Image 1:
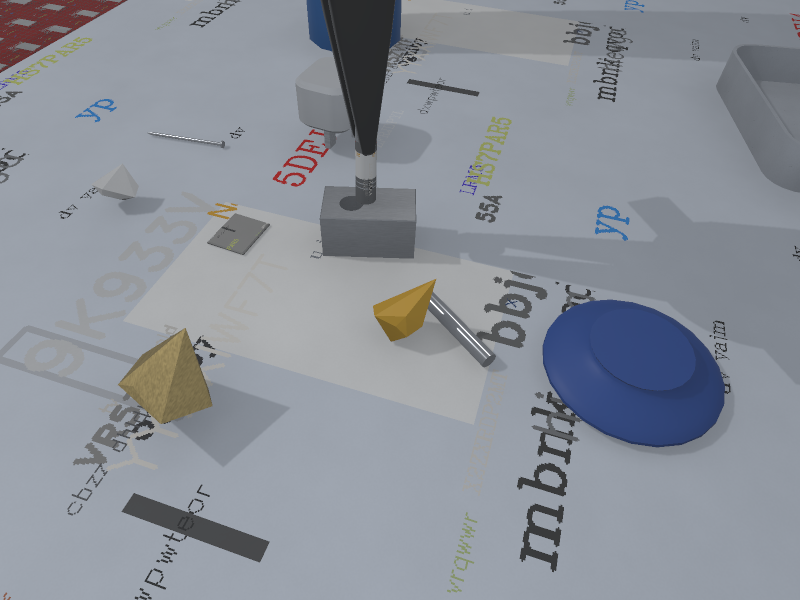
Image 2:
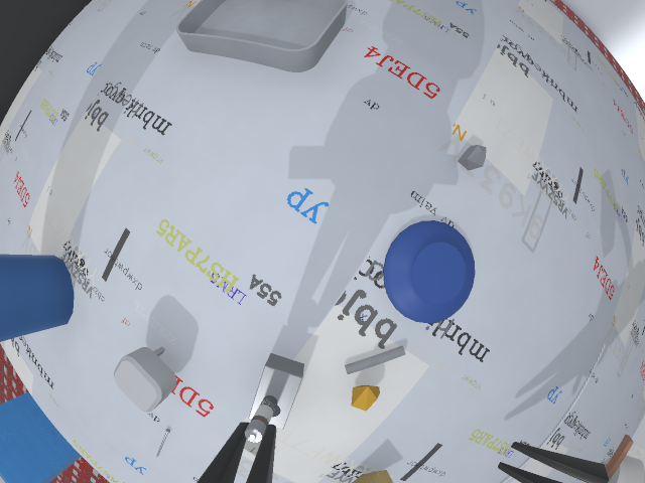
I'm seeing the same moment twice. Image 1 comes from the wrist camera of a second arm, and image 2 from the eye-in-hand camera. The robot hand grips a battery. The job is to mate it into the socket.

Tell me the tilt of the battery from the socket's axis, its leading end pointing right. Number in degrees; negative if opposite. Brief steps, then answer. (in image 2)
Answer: Leading end at (270,401)
30 mm back along its center line: (259,423)
If it were straight, that would be at (262,424)
The difference has a component of 3.8 px left
At about 1.67 px/mm, that's 3.8 / 1.67 = 2.3 mm
Its tail end leans asin(2.3 / 30) = 4° that way, so its leading end points right
So: +4
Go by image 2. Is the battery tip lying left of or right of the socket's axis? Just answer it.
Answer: Left
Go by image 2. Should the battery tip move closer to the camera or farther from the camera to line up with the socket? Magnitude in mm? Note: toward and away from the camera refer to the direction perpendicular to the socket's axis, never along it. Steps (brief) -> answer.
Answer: Image 2: leading end at (270,401), socket at (271,410)
Image 1: leading end at (365,199), socket at (351,203)
Let g be the gap along the axis, d the offset away from image 2's camera, and s the offset to the right in image 2
s ≈ -2.8 mm
In image 2 it looks -5.8 mm out along the axis: 0.56 g + 0.83 d + 0.01 s = -5.8
In image 1 it looks 1.8 mm out along the axis: 0.79 g + 0.04 d - 0.61 s = 1.8
Solving: g = 0.5 mm, d = -7.3 mm
So: 7.3 mm farther
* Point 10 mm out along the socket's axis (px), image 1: (350,187)
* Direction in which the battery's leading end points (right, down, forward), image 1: [-0.04, 0.73, 0.69]
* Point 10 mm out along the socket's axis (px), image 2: (269,417)
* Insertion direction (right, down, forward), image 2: [0.00, 0.03, 1.00]
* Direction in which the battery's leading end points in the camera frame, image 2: [0.07, 0.07, 1.00]
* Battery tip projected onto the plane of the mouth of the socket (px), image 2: (270,401)
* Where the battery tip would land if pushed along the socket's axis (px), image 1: (365,200)
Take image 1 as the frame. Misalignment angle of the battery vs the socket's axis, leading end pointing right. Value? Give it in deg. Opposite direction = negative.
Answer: -1
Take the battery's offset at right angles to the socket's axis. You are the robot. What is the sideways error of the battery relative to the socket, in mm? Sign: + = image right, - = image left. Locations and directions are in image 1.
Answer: +7.4 mm
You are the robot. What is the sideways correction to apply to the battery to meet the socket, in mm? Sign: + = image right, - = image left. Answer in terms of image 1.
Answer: -7.4 mm
